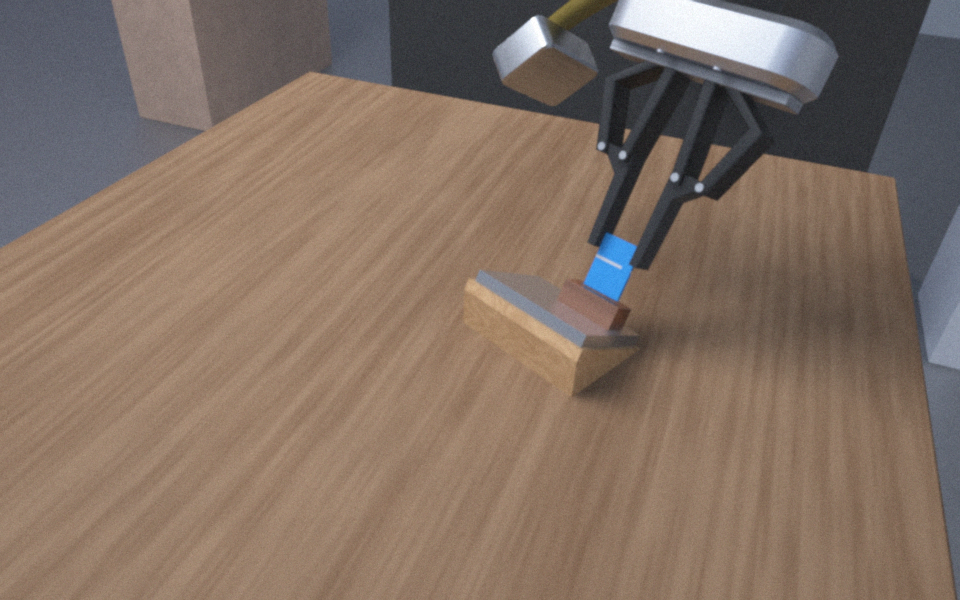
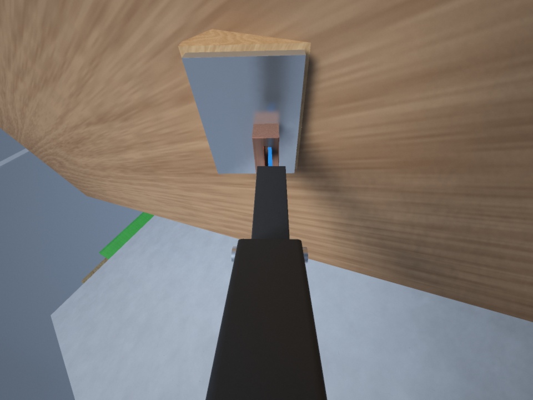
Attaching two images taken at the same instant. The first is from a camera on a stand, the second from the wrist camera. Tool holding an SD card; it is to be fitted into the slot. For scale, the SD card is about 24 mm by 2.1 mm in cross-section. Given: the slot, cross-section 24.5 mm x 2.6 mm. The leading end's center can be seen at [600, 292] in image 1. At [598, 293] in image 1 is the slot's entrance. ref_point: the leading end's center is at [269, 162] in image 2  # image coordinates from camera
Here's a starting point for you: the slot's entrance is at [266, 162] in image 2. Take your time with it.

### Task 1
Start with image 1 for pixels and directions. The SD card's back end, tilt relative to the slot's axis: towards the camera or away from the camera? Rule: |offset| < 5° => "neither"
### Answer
neither
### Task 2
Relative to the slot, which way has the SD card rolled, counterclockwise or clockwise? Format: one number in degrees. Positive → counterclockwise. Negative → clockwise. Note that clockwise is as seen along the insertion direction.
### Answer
-1
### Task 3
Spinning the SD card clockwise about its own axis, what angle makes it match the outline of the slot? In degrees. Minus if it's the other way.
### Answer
-1
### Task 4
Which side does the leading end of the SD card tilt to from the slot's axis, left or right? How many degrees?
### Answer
0°
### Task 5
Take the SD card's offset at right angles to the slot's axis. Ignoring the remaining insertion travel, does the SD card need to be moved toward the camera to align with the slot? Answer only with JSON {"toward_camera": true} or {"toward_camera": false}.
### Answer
{"toward_camera": true}
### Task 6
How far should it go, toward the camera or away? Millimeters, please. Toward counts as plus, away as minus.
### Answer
+2 mm
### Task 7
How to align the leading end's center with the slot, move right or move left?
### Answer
left
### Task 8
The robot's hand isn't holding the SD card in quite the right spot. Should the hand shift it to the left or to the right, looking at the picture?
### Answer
It should shift it to the left.
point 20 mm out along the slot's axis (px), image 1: [613, 261]
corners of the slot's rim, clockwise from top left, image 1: [581, 283], [583, 284], [617, 303], [614, 303]
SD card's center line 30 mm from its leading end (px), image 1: [622, 243]
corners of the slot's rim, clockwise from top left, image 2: [263, 146], [268, 146], [269, 175], [265, 175]
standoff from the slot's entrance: 0.1 cm
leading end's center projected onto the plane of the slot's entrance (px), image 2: [269, 162]
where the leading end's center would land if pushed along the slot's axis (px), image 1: [600, 293]
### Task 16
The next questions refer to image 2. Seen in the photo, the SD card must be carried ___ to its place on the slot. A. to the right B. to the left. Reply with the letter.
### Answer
B
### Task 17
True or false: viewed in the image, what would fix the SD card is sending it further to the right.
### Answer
False
